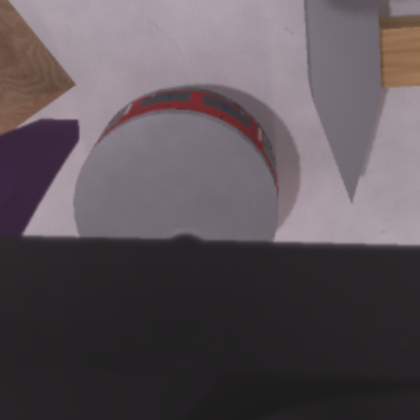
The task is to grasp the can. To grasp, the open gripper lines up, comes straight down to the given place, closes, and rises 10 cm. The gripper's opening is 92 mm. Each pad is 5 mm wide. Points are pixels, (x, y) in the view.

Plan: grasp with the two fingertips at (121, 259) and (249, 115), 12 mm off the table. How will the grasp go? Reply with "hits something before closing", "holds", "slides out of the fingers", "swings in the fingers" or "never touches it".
holds
